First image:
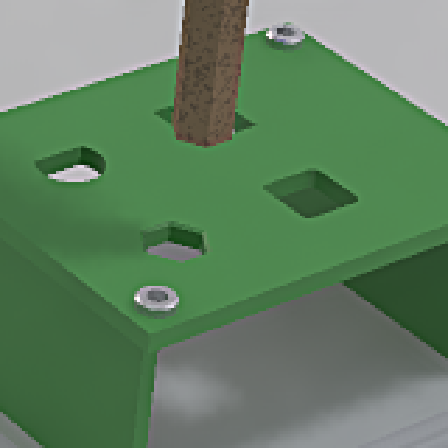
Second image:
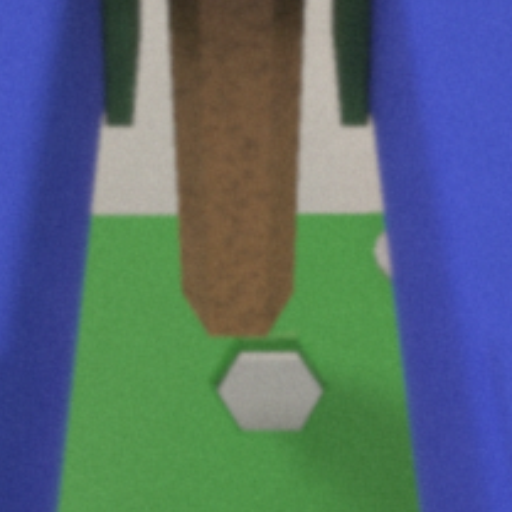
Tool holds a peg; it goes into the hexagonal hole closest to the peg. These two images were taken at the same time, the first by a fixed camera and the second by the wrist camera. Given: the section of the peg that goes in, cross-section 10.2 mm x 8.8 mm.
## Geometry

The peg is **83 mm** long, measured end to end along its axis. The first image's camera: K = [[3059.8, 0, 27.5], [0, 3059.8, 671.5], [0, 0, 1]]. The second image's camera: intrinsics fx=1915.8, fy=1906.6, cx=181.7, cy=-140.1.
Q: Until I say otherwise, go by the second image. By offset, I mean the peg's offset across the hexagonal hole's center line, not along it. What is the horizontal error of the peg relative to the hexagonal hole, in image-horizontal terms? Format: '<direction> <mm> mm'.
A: left 3.1 mm

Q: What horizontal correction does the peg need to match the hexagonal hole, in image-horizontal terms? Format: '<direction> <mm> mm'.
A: right 3.1 mm
